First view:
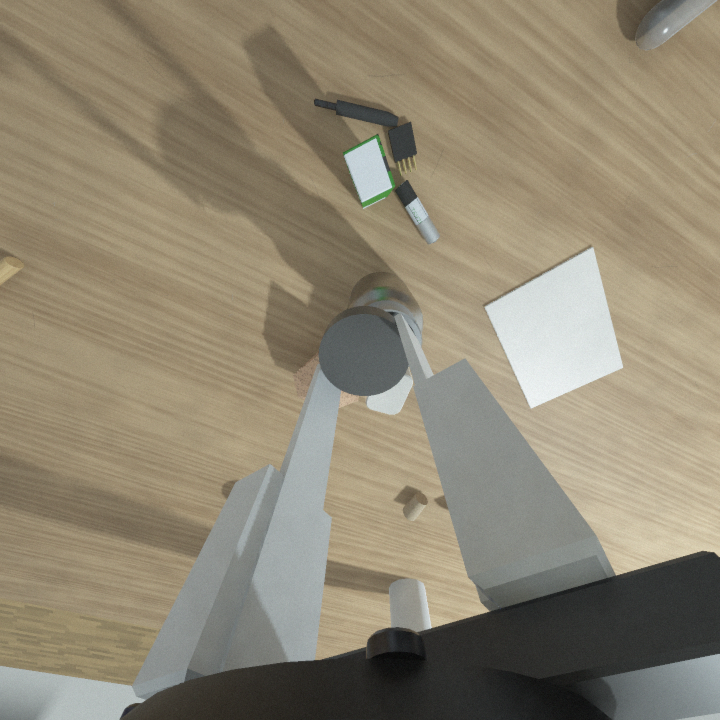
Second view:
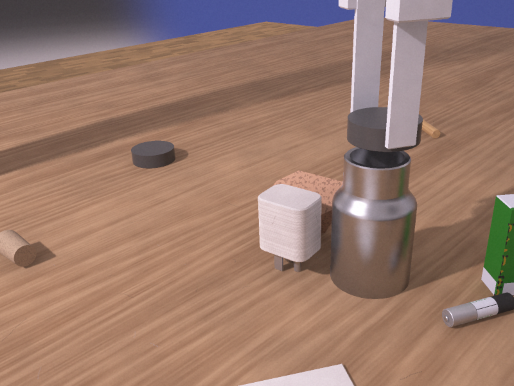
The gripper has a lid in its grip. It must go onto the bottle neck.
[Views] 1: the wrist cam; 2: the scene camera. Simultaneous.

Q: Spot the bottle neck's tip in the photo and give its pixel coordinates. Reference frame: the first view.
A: (387, 344)

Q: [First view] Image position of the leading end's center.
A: (364, 346)

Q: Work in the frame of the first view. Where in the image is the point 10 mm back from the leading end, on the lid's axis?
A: (364, 354)

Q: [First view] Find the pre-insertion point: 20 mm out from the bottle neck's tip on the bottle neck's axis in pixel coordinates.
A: (389, 361)

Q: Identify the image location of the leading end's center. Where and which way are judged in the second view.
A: (383, 139)

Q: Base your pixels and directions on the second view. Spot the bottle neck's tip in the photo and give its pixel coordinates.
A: (377, 156)

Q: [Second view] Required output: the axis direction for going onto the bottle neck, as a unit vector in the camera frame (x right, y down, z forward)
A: [0.04, 0.90, 0.43]

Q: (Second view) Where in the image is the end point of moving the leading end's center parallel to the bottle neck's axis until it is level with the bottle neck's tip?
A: (382, 149)

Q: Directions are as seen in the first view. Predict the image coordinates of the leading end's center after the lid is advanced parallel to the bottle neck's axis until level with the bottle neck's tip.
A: (364, 341)

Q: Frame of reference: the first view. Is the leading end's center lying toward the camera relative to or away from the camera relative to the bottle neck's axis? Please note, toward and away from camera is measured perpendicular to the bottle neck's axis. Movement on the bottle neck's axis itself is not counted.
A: toward

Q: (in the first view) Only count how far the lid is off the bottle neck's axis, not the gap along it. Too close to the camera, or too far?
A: Too close.

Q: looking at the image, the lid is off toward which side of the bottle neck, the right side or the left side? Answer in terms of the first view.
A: the left side

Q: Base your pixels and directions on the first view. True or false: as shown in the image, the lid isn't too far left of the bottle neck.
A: False

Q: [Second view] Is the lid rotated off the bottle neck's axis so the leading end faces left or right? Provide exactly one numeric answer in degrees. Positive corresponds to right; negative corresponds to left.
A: 0
